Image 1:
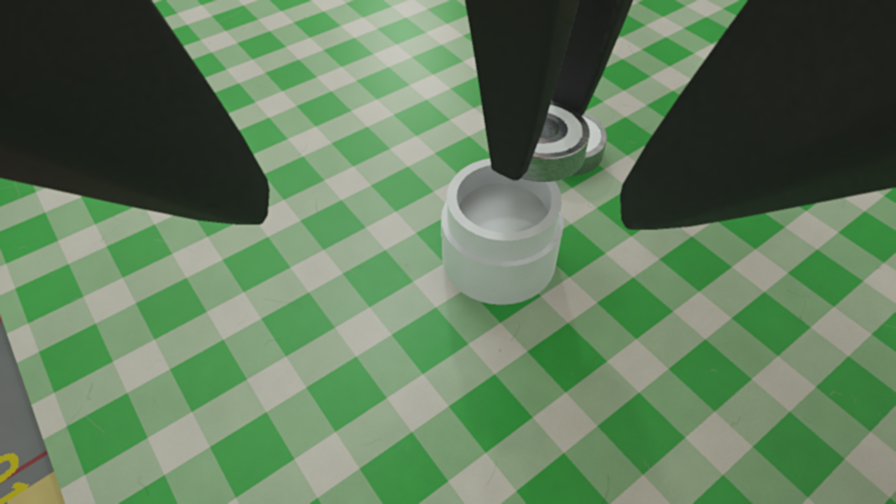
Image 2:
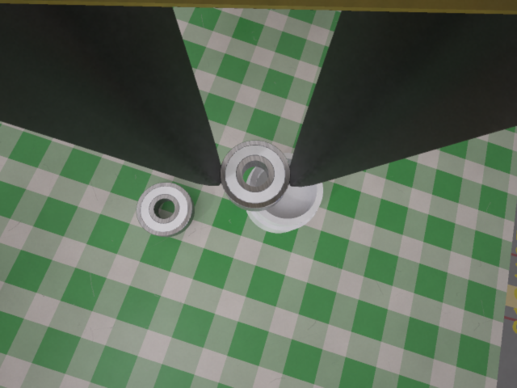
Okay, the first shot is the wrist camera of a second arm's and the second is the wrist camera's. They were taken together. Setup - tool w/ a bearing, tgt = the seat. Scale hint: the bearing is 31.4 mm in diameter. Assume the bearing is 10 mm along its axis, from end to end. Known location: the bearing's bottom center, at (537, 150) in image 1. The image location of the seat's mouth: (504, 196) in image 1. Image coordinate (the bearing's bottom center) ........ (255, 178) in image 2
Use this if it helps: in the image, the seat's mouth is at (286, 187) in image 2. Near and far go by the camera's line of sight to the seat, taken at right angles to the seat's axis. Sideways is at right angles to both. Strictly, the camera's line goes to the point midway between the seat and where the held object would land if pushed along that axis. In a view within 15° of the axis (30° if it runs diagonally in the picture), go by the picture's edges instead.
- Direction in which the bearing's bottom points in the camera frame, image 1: [-0.02, 0.68, 0.74]
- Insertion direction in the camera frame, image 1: [0.00, 0.64, 0.77]
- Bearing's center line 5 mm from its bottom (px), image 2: (255, 176)
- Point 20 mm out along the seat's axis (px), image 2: (294, 177)
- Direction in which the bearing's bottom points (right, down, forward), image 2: [-0.01, 0.19, 0.98]
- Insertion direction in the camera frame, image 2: [-0.07, 0.20, 0.98]
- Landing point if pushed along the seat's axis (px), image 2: (254, 183)
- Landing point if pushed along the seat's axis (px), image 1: (535, 170)

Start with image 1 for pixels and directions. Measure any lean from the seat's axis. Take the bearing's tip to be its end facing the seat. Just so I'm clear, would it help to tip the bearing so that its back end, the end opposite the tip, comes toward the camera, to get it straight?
Yes

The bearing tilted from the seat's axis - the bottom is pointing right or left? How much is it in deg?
Left, 1°

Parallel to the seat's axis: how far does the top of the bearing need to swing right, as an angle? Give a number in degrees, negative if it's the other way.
-1

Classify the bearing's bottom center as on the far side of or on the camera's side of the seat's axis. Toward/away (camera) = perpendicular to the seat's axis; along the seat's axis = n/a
Far side

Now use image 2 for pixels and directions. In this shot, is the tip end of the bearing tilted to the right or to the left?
It's tilted to the right.

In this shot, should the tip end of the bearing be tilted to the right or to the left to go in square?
It should be tilted to the left.
